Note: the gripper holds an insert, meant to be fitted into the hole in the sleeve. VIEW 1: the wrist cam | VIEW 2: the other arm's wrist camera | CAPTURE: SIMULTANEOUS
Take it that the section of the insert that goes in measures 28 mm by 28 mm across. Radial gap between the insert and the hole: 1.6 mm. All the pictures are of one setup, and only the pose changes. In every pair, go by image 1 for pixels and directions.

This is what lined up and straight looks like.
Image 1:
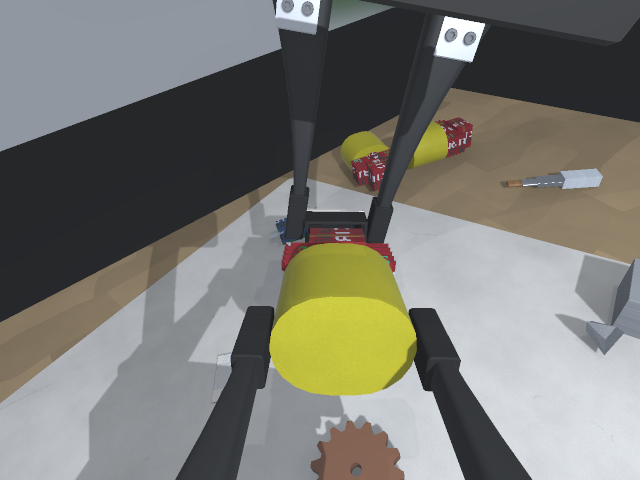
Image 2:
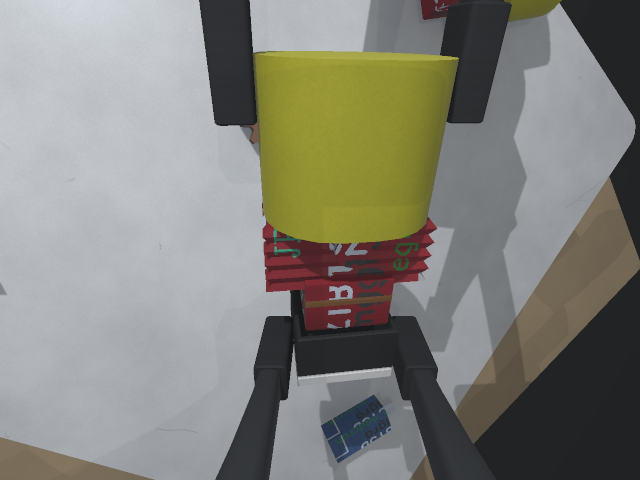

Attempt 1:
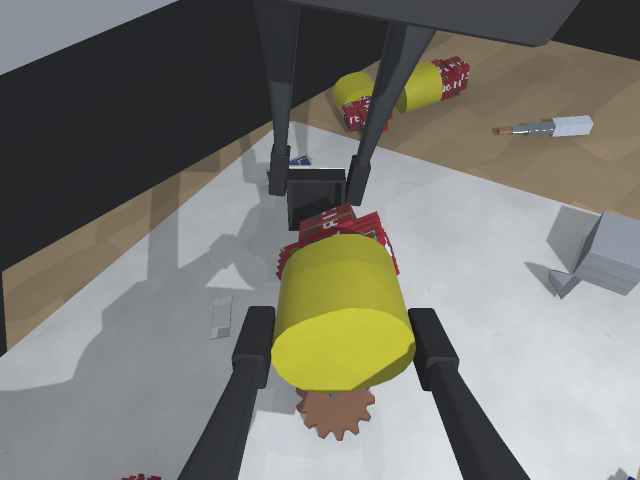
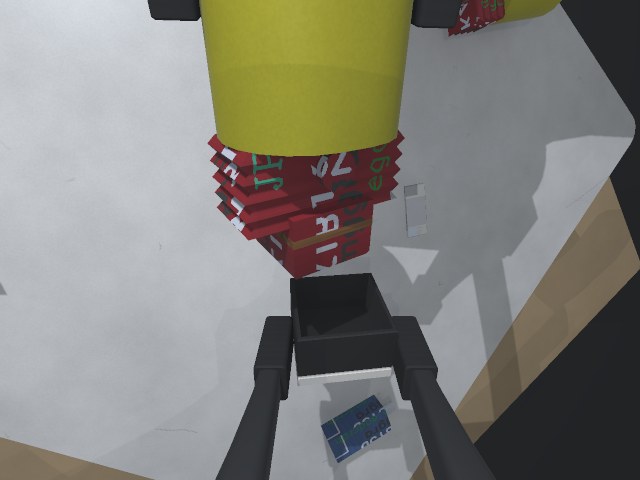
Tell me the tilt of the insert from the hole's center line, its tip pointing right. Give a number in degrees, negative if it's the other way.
-0.5

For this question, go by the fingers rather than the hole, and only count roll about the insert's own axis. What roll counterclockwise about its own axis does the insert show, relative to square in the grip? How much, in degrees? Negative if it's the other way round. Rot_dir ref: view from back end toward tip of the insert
25.3

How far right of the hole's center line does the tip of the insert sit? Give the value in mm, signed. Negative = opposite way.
11

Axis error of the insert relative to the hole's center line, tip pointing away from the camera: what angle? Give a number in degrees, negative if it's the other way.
-0.5

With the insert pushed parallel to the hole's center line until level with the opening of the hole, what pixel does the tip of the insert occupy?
(333, 210)

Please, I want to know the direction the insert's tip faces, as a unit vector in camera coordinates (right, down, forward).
[0.00, -0.56, 0.83]

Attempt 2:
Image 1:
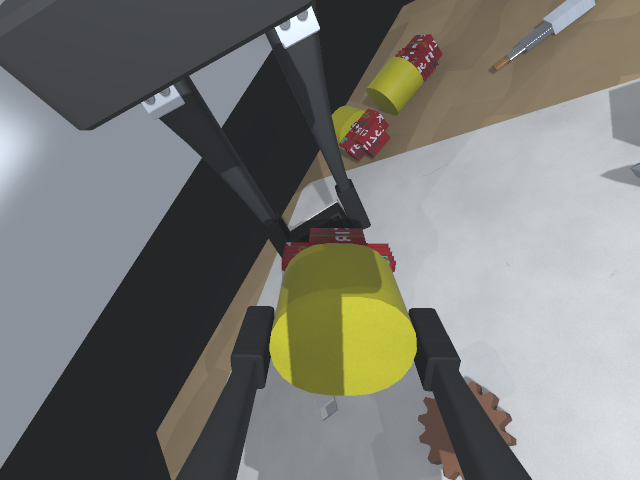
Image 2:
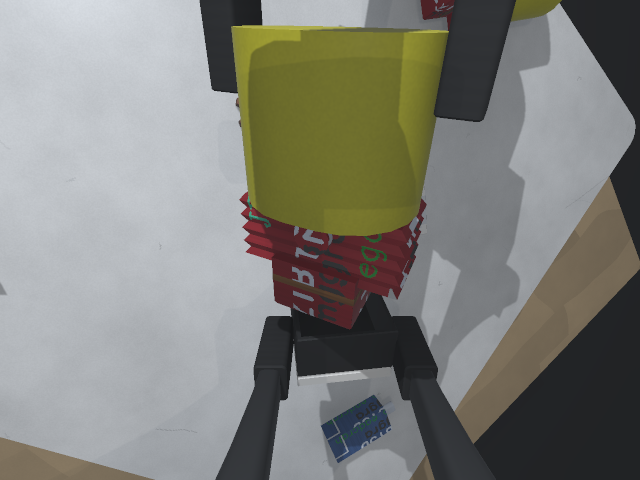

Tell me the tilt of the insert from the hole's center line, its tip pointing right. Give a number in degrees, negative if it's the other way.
0.6

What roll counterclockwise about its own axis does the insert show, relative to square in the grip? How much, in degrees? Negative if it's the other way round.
0.0

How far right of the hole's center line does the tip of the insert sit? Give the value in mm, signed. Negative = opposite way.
3

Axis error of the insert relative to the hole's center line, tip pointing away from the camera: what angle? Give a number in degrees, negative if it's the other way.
2.1

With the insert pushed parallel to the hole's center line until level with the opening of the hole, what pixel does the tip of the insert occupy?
(335, 246)

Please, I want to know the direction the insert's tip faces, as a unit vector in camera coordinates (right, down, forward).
[0.01, -0.40, 0.92]

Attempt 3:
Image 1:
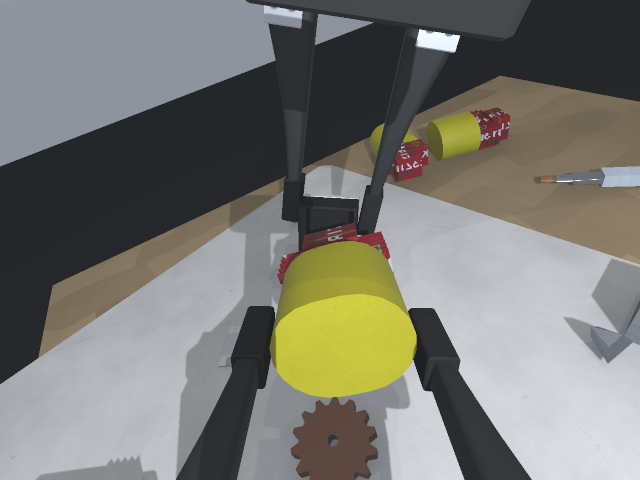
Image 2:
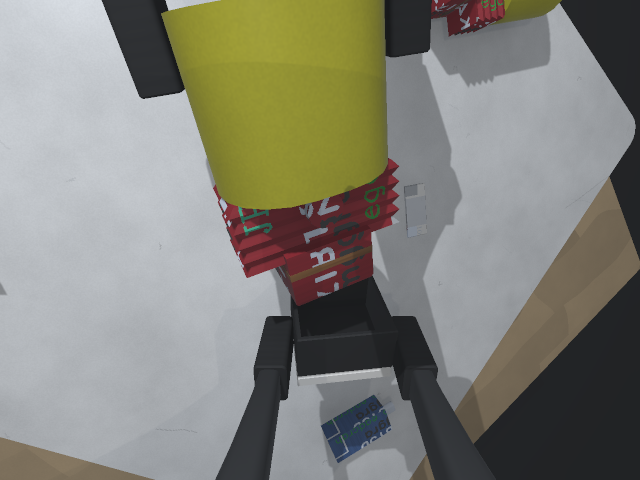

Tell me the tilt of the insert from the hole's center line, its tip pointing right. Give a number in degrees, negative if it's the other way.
-8.2

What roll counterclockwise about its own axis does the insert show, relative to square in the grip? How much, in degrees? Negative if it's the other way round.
15.9

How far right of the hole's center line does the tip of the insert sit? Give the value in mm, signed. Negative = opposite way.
8

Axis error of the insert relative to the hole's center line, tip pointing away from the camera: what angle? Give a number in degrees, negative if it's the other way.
4.1

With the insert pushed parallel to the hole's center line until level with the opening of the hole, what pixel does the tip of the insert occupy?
(338, 241)

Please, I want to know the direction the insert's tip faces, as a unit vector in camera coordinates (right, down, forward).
[0.01, -0.40, 0.92]
